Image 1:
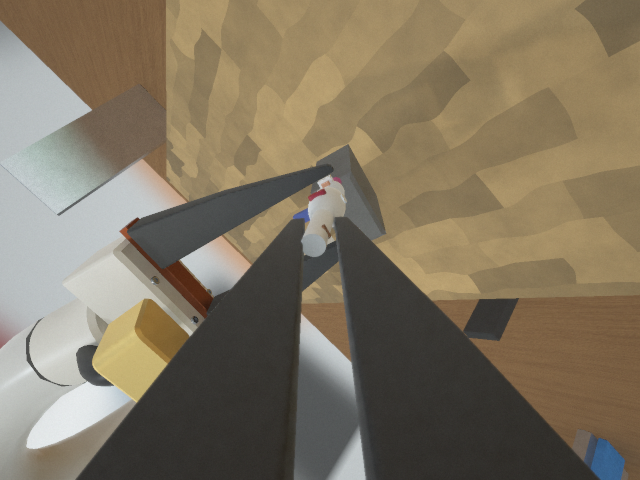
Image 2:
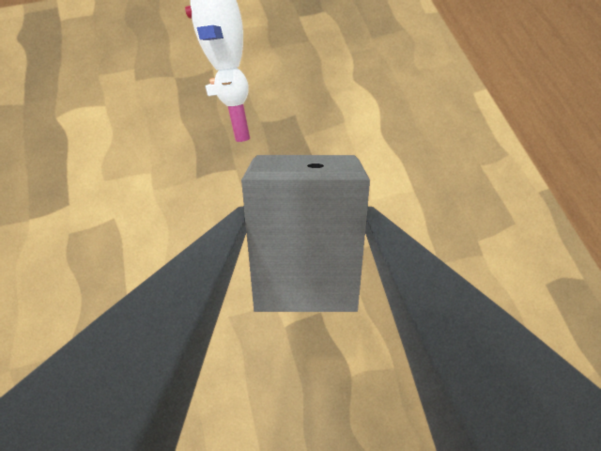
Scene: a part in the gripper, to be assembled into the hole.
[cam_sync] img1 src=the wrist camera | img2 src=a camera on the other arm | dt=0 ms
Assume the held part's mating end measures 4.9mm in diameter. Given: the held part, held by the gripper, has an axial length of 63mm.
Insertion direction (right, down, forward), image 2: [0.00, 0.90, 0.44]
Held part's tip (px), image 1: (336, 182)
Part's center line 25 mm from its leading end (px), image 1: (329, 200)
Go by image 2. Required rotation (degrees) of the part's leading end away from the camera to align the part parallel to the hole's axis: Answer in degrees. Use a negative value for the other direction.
-1.7
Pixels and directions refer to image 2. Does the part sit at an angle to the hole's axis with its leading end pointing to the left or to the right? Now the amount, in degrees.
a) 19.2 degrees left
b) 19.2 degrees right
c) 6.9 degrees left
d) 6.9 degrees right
d
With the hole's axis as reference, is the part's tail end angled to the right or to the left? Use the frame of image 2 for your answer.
Left
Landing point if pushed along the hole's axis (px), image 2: (244, 159)
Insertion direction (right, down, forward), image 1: [0.03, -0.48, 0.88]
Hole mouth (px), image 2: (315, 165)
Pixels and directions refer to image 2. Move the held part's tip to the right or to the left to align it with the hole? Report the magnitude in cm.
Right, 2.27 cm
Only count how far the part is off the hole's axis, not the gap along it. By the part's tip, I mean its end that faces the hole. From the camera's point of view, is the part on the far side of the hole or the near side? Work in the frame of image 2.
The far side
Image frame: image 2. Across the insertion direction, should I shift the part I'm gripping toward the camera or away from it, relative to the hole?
I should shift it toward the camera.
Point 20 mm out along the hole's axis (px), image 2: (316, 97)
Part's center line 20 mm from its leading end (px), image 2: (228, 72)
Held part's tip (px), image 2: (242, 139)
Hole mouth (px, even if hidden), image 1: (346, 223)
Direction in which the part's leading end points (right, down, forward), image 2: [0.12, 0.87, 0.47]
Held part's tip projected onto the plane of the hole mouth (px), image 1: (336, 177)
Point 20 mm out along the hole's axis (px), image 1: (347, 244)
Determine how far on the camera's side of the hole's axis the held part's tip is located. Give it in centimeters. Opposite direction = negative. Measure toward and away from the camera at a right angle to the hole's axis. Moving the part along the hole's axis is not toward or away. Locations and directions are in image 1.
+2.42
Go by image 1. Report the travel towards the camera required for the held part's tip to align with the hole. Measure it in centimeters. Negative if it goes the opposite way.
-2.42
